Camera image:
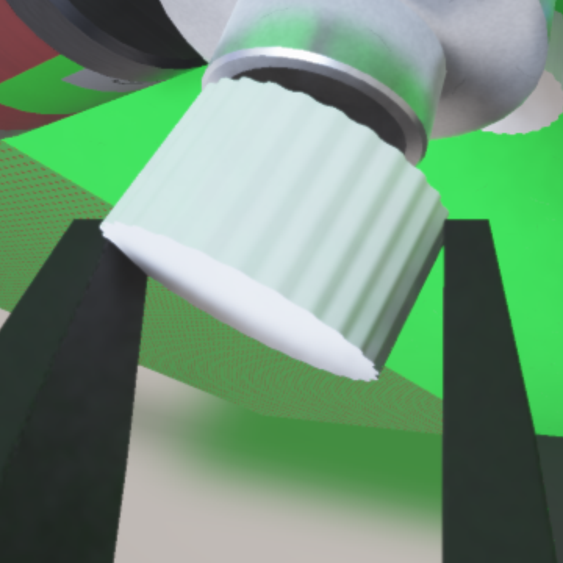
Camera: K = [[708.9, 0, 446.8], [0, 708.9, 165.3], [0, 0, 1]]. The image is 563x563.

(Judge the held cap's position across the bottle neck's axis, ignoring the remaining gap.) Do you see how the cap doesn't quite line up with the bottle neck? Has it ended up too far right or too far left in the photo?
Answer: It's ended up too far right.
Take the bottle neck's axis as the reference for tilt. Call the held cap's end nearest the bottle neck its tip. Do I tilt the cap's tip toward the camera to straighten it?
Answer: No.
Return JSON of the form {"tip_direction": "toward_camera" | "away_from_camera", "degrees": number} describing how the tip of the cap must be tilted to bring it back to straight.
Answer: {"tip_direction": "away_from_camera", "degrees": 5}
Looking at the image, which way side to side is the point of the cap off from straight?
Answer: Right
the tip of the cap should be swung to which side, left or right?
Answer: left
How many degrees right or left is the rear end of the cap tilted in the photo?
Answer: 12° left.
